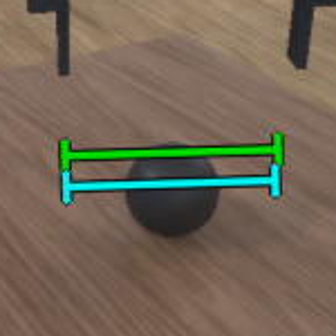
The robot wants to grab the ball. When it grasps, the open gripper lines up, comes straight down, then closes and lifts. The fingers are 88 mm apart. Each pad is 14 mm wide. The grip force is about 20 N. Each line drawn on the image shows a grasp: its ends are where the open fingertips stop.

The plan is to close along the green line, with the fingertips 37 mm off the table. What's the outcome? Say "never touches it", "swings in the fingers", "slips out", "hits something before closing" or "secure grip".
slips out
